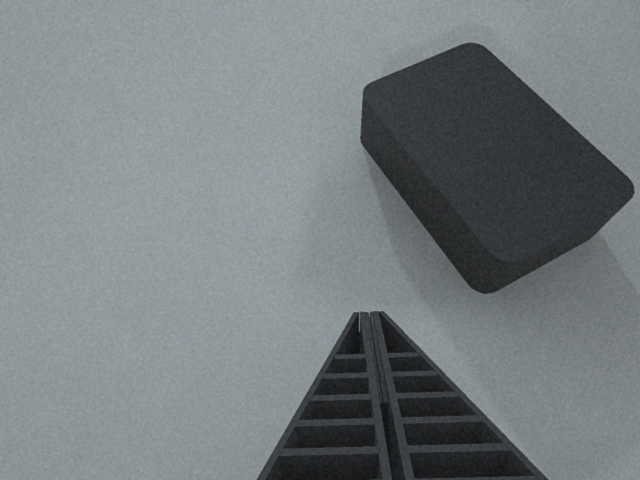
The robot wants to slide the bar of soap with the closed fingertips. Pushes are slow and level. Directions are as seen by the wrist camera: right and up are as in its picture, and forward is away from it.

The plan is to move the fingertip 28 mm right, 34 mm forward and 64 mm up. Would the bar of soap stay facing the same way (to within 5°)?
No.
